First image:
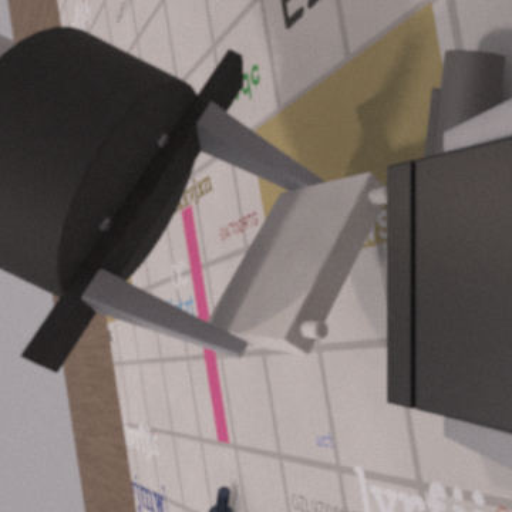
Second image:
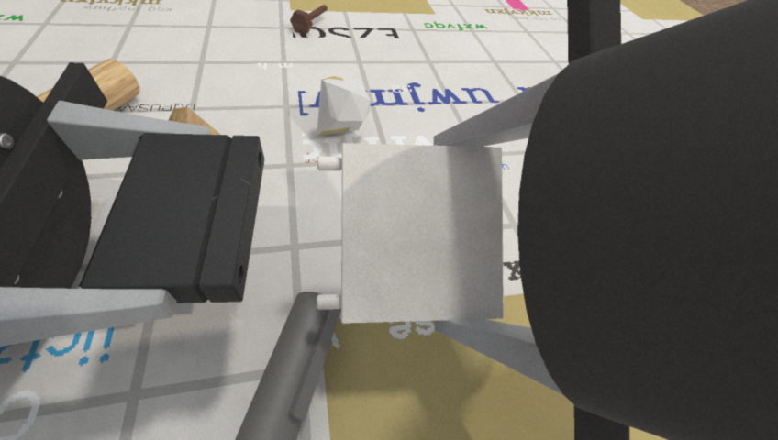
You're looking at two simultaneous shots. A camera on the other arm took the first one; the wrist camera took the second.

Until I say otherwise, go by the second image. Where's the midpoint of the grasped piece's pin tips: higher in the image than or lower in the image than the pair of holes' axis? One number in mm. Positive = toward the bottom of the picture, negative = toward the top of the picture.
7
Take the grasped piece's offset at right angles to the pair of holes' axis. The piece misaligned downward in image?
Yes
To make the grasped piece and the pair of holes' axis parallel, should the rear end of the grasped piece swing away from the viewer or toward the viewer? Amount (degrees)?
0.0 degrees
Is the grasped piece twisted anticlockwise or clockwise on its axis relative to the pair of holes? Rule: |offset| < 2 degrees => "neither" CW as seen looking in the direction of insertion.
anticlockwise
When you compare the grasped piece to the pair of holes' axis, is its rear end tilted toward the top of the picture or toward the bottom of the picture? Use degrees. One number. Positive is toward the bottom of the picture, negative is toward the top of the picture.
0.0
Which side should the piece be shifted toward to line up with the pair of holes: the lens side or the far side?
the far side
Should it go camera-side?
No.
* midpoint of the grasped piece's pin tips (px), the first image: (357, 259)
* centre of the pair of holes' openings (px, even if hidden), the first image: (404, 284)
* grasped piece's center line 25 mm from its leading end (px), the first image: (309, 261)
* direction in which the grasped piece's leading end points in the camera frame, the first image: [0.63, 0.00, -0.77]
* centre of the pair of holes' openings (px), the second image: (251, 211)
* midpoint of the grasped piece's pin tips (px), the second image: (317, 232)
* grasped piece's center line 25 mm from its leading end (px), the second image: (391, 232)
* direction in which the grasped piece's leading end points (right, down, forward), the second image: [-0.99, 0.00, -0.11]
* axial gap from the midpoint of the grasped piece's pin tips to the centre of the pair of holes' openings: 22 mm
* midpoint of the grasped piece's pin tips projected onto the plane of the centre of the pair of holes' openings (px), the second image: (249, 232)
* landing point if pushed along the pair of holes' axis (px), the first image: (409, 256)
